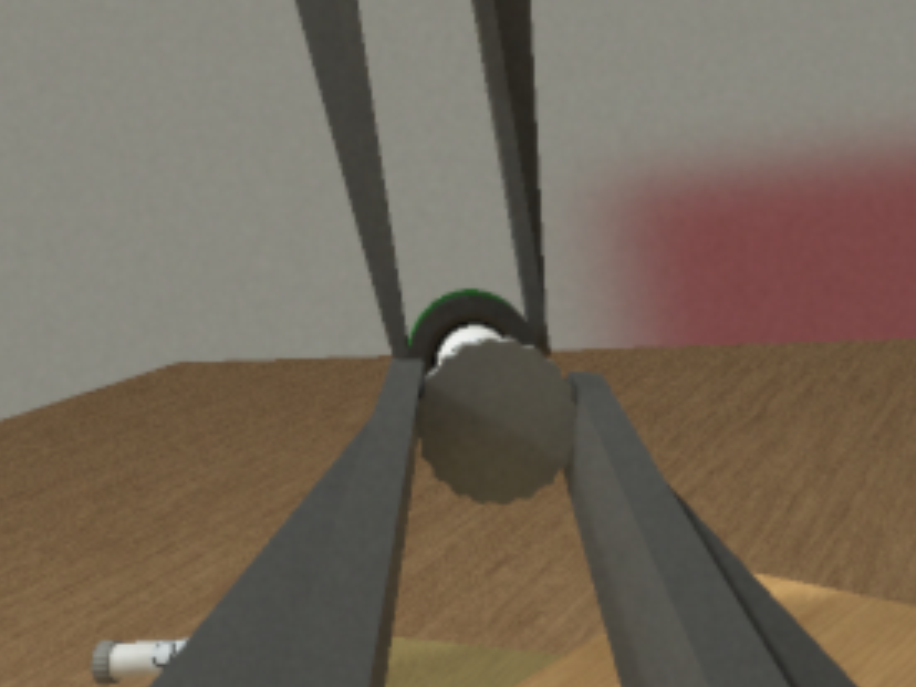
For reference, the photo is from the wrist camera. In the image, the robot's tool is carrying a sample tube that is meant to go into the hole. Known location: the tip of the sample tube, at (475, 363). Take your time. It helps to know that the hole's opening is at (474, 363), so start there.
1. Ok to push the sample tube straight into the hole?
Yes. It's lined up and straight, so push it straight in.
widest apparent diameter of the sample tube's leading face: 67 px
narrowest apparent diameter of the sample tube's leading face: 65 px
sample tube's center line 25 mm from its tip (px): (478, 372)
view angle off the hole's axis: 3.7°
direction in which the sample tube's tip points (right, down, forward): [-0.04, 0.10, 0.99]
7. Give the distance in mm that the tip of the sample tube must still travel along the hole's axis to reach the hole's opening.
Can't tell exactly when looking along the axis: probably 4 to 29 mm. A side view would help.
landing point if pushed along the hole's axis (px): (473, 358)
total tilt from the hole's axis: 0.1°
